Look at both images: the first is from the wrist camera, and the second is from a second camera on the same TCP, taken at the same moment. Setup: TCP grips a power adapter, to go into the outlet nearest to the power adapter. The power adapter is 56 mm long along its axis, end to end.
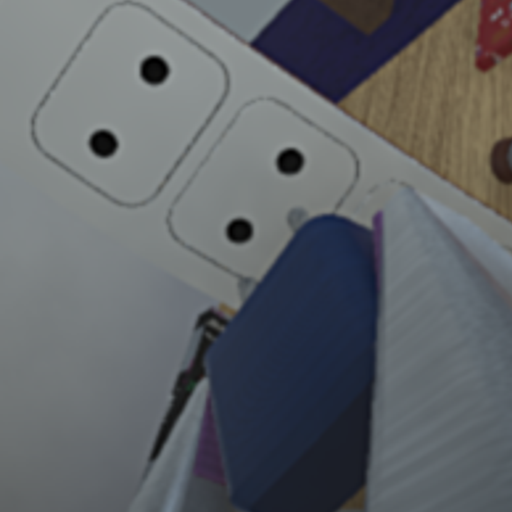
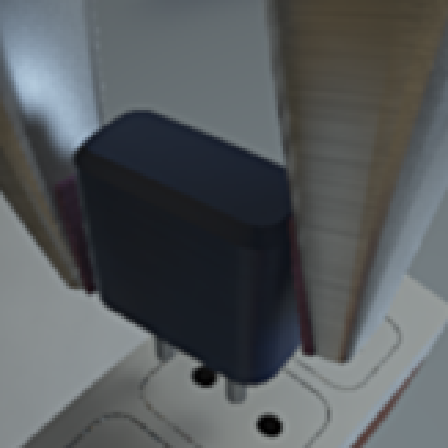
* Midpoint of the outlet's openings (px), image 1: [264, 197]
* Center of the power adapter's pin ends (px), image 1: [271, 250]
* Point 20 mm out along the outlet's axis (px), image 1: [279, 231]
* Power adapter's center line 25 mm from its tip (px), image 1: [299, 323]
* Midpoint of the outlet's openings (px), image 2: [236, 400]
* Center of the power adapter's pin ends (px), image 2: [200, 375]
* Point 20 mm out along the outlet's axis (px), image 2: [252, 344]
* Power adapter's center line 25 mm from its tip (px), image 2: [196, 296]
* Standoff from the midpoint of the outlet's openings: 7.8 mm
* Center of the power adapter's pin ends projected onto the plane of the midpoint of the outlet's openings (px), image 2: [196, 396]
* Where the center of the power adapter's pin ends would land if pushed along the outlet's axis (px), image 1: [266, 236]
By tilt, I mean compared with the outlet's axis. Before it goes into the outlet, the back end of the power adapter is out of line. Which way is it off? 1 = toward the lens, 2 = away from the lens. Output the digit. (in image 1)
2
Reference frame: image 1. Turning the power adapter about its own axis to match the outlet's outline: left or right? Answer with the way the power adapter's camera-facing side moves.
Right
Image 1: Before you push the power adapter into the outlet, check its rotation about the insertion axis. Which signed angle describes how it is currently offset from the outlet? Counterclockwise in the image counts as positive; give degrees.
+4°
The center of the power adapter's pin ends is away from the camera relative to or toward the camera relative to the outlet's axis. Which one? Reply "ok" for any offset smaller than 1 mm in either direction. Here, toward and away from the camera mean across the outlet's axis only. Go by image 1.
Away
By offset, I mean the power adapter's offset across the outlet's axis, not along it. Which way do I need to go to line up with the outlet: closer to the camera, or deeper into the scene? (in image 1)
Closer to the camera.
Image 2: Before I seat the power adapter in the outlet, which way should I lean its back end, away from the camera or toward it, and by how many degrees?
Away from the camera, by 3 degrees.
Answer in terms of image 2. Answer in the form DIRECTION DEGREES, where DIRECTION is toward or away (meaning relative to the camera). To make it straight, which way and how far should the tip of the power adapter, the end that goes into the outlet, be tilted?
toward 3
